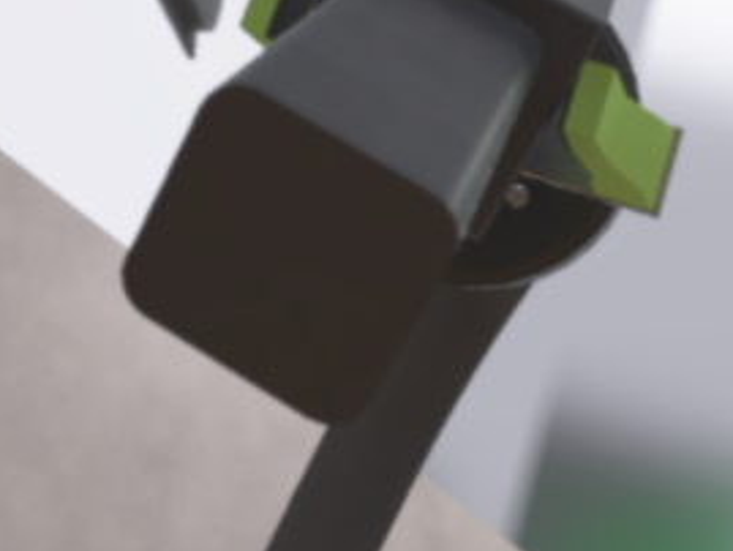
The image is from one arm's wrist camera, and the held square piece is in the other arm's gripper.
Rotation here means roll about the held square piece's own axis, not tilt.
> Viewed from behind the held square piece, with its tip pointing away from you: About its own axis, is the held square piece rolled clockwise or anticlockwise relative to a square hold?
Anticlockwise
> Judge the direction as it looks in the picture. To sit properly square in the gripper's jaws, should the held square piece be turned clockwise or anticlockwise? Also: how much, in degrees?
Anticlockwise, 15°
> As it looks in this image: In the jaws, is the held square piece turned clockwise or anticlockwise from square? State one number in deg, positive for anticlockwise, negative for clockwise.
-15
